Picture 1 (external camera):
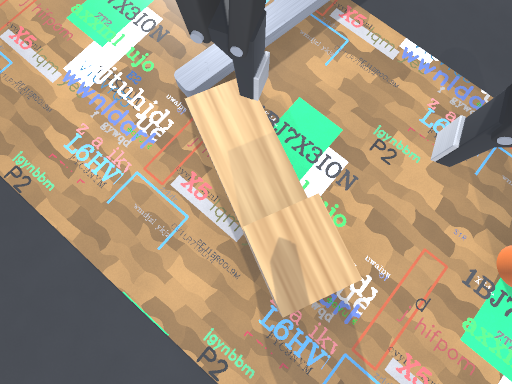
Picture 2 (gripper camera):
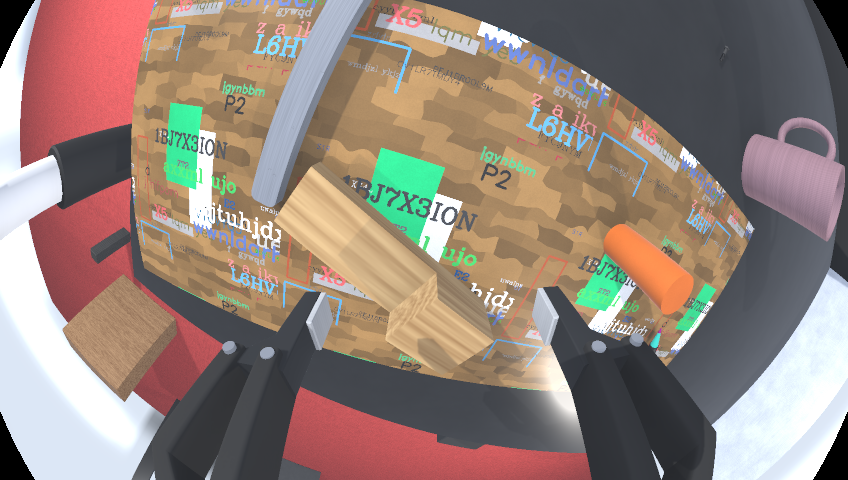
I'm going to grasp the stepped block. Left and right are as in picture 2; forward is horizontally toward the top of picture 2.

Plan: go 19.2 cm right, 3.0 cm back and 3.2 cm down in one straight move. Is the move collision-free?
No.
